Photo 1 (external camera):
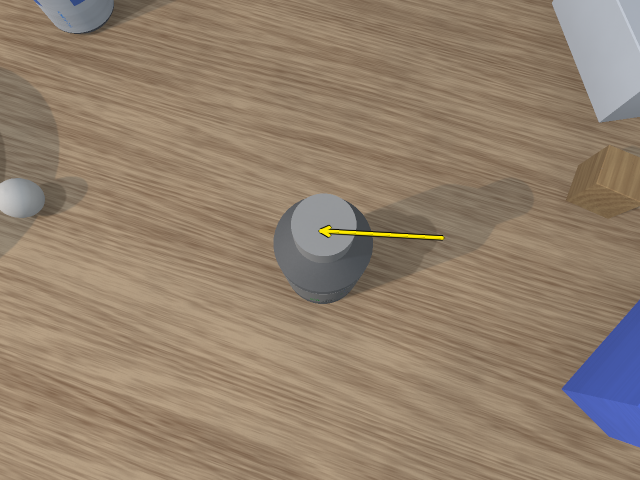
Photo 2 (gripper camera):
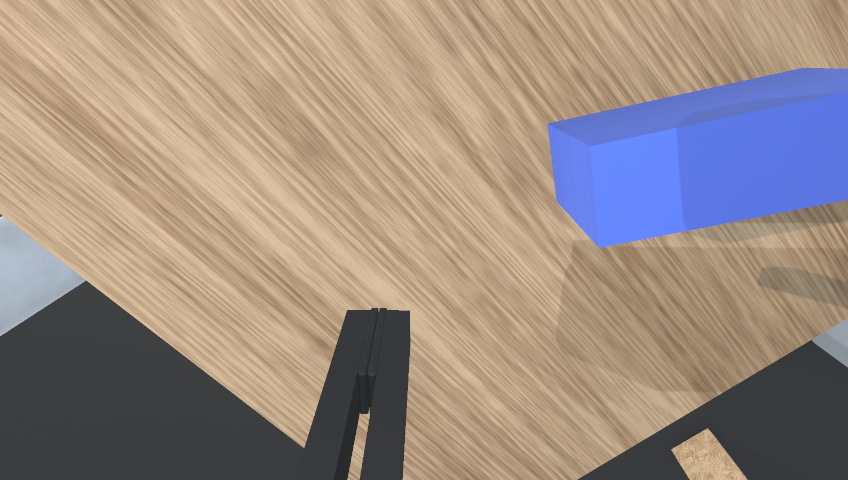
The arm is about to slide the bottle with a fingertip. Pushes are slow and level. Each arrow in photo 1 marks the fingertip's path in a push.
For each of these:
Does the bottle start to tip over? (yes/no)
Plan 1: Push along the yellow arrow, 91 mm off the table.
yes
